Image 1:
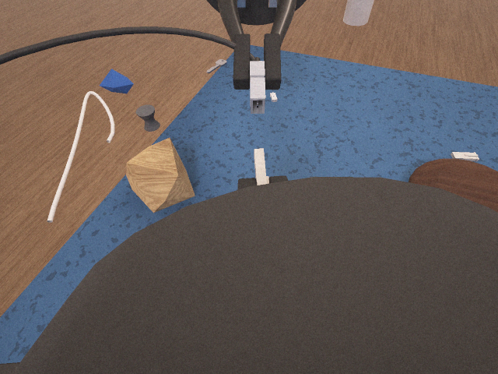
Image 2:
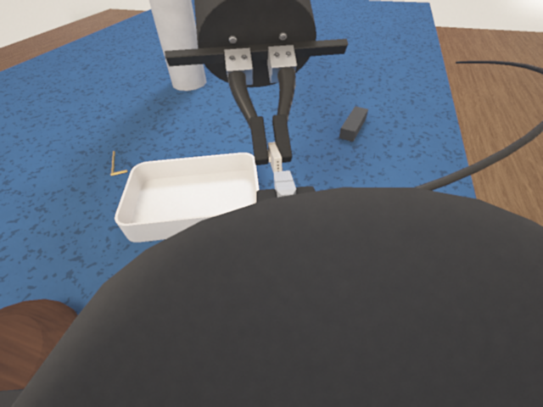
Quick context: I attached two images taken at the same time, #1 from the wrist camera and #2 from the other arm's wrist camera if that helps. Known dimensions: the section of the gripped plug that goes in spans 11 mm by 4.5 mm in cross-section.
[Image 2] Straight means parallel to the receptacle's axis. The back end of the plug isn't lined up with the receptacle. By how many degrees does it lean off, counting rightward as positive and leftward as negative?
-3°

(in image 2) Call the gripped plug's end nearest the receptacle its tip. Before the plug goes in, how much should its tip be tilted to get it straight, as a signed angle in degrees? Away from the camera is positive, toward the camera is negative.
-3°

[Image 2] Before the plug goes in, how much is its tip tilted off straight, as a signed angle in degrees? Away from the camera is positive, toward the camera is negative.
+3°

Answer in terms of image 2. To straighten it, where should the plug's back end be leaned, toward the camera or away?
It should be leaned away from the camera.
